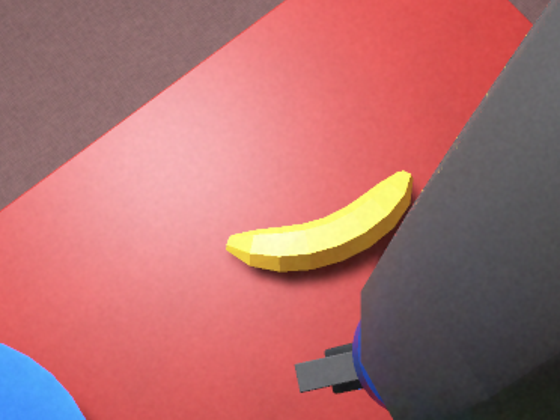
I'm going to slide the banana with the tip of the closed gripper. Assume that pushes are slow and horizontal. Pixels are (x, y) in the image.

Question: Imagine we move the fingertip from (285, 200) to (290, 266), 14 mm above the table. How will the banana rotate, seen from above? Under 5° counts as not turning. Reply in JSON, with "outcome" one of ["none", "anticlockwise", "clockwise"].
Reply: {"outcome": "anticlockwise"}
